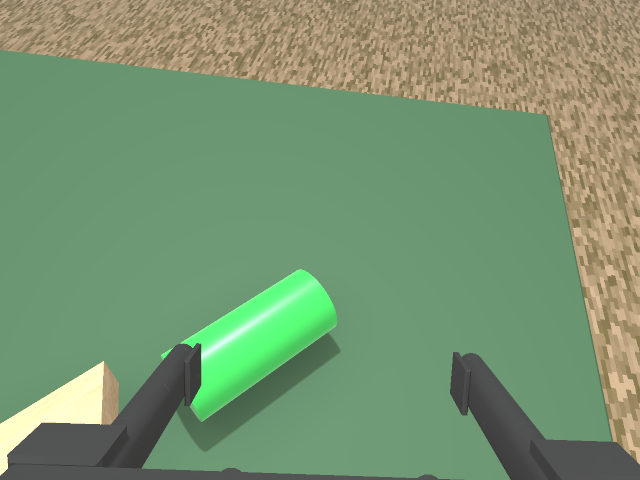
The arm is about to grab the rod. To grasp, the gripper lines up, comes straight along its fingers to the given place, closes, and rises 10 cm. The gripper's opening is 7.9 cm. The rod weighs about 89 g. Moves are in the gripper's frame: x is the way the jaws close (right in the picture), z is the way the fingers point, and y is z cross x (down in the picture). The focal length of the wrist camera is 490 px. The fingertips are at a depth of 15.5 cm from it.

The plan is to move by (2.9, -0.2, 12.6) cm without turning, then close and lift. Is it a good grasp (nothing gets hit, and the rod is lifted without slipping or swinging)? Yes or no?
No
